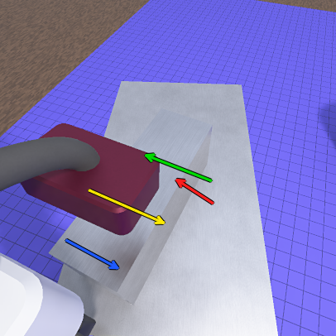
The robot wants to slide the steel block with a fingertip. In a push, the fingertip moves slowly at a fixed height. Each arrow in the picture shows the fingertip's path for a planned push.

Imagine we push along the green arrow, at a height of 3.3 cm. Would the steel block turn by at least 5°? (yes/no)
yes
